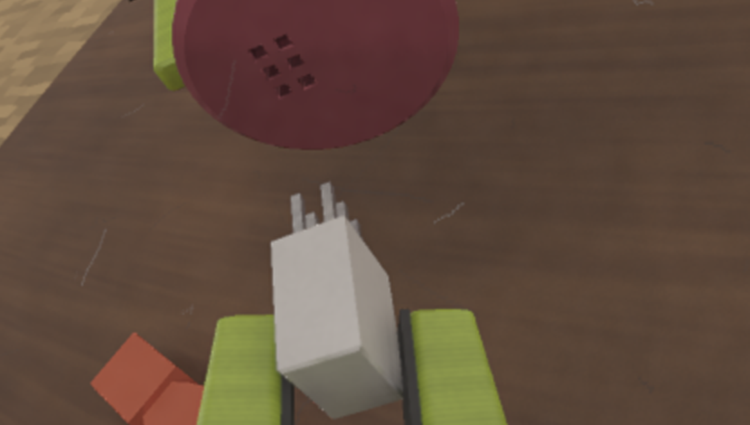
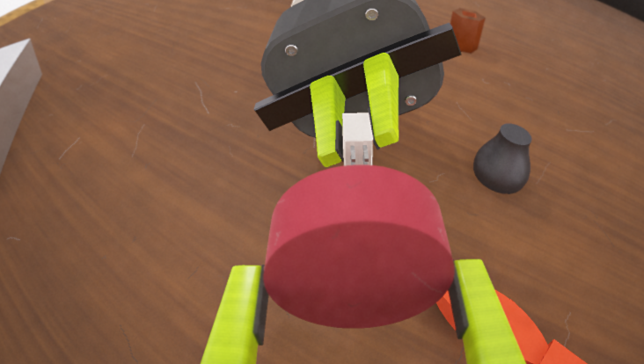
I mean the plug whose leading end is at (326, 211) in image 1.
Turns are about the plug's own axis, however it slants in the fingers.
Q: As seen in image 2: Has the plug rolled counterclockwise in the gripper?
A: no
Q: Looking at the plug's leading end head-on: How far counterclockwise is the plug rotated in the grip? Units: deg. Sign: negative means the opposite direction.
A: -24.7
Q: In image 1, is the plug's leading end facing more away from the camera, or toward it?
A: away
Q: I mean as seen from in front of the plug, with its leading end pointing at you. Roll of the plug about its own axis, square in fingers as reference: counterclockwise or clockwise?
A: clockwise
